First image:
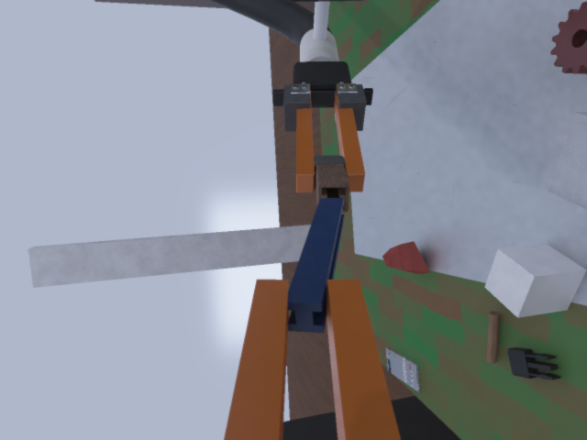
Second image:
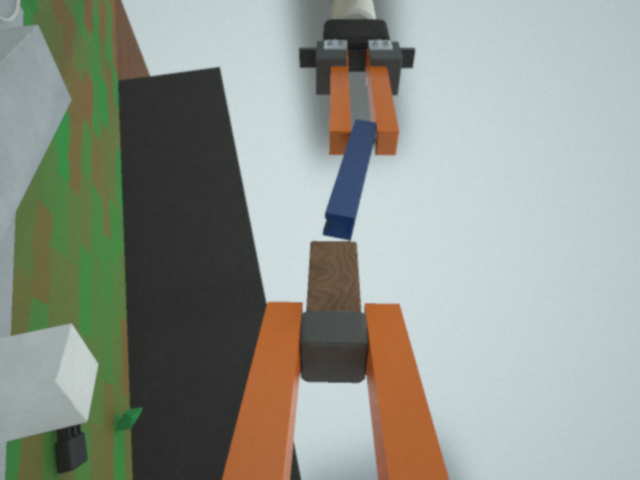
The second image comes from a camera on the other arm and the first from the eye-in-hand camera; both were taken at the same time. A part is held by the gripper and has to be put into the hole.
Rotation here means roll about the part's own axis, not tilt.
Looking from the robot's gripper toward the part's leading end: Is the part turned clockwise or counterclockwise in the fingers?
Counterclockwise

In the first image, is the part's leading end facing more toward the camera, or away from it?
Away

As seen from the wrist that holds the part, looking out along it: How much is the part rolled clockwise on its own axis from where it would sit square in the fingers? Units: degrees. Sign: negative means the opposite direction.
-5
